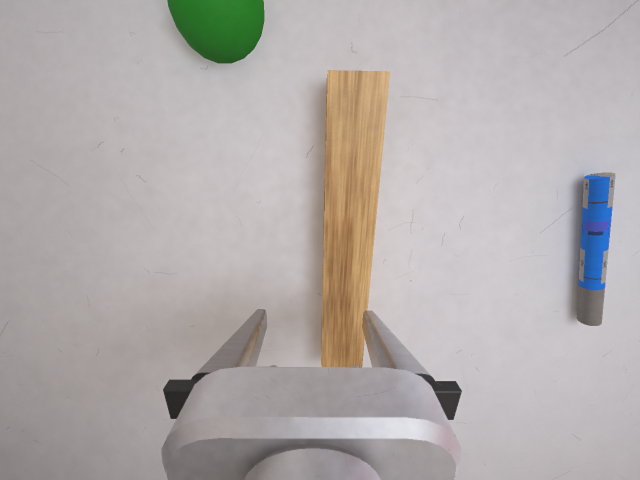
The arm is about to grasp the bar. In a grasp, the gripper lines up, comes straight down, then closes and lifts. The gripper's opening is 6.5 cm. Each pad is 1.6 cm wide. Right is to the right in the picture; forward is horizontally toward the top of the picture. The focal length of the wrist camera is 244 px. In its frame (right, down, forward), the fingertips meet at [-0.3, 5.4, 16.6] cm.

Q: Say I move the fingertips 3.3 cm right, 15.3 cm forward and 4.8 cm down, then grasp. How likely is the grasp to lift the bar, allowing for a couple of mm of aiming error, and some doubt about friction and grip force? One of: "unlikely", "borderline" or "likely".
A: likely

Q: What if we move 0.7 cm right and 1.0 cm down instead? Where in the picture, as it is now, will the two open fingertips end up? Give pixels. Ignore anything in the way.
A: [279, 309] and [369, 310]
